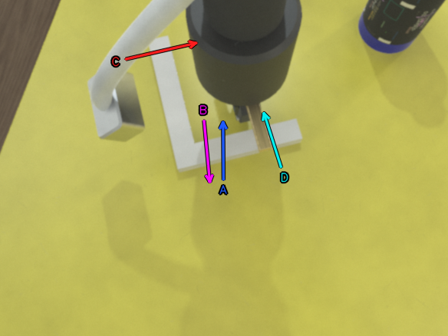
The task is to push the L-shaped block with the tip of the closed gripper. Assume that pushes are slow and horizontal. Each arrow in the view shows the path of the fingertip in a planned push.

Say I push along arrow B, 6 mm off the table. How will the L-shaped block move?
It slides along with almost no turn.
